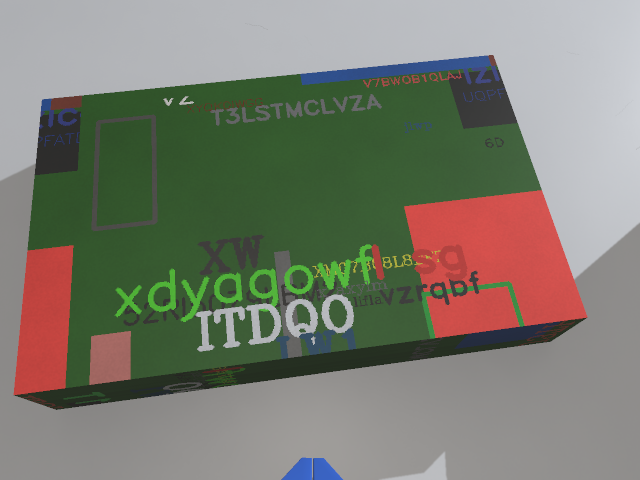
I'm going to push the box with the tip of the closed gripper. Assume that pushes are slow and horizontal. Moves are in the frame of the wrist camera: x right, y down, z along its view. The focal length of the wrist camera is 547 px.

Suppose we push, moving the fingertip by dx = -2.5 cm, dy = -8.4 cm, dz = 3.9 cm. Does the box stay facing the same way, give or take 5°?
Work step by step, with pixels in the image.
The push goes from (312, 468) to (246, 202).
In the image, it goes mostly up.
The center of mass is at (291, 218).
The push's line passes left of the center of mass.
Pushing up, left of the center of mass, turns it clockwise.
Answer: No
